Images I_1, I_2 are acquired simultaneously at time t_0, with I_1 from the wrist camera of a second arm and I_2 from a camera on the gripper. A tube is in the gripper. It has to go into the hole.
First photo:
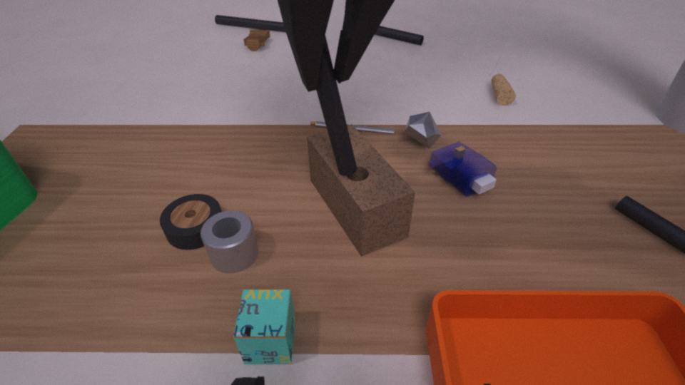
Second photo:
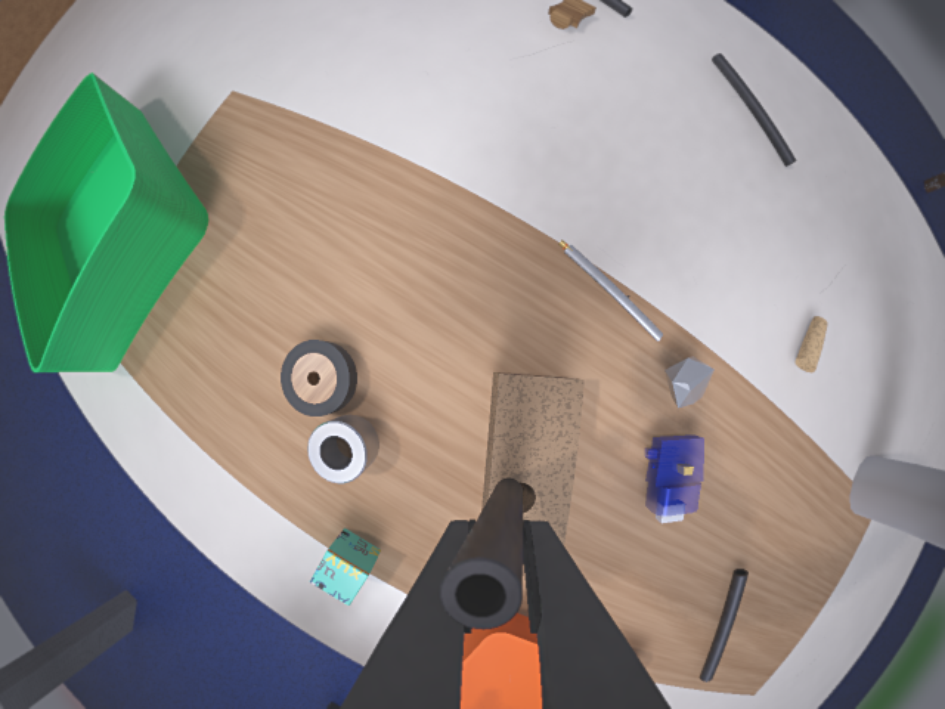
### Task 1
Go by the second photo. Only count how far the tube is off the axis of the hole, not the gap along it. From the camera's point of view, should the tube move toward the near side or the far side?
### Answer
Toward the far side.
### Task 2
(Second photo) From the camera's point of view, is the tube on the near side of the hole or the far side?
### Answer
The near side.
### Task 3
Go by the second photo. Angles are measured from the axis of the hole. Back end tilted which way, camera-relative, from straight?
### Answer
Toward the camera.
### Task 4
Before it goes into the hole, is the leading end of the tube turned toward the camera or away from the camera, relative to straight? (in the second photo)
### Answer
away
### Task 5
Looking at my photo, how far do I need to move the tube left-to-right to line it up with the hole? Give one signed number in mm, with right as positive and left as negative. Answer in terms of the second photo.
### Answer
+3.3 mm
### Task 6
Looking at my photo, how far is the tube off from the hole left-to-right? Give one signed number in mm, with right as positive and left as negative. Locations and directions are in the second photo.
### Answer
-3.3 mm
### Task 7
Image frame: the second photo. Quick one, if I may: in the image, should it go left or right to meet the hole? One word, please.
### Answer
right
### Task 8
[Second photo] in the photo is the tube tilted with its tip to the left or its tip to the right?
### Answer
right
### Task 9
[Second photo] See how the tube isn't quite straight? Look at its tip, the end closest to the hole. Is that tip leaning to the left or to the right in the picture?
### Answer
Right
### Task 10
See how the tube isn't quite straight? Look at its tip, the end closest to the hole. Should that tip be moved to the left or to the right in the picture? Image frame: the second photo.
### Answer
Left
